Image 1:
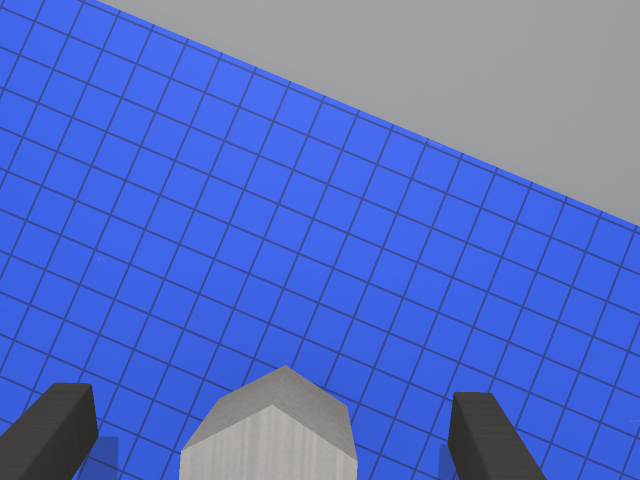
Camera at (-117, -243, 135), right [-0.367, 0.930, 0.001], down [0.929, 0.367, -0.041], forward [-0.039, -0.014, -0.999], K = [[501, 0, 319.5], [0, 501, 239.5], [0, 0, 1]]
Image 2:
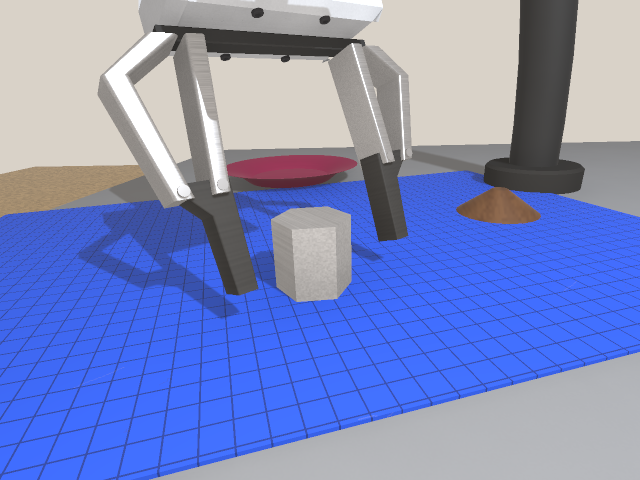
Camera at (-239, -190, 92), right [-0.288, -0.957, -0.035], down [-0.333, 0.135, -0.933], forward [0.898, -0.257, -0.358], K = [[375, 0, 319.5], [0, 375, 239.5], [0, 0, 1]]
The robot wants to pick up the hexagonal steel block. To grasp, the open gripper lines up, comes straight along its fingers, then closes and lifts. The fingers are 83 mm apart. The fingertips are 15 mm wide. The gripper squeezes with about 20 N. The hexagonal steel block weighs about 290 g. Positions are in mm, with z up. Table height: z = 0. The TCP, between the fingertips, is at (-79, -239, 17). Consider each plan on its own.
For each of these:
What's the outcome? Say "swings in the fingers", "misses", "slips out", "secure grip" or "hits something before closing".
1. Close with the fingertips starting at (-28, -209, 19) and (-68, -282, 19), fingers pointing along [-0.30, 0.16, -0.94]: slips out
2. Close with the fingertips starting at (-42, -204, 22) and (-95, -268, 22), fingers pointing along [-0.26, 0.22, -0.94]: secure grip
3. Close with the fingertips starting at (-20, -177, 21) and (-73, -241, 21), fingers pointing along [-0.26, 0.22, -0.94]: hits something before closing
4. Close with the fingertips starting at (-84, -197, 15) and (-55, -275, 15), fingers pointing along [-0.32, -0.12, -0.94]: secure grip
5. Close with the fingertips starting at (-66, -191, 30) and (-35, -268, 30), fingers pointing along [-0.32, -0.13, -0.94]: slips out
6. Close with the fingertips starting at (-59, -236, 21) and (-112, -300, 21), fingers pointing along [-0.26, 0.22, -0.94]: hits something before closing
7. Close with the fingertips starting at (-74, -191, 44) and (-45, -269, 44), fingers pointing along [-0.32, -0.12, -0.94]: misses
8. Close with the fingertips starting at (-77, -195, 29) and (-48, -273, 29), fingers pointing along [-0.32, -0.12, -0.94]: secure grip
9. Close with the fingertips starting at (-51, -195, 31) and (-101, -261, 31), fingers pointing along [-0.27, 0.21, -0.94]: secure grip
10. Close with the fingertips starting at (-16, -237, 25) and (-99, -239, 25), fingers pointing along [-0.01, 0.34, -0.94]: secure grip
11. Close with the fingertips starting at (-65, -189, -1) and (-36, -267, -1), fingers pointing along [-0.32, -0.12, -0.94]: hits something before closing
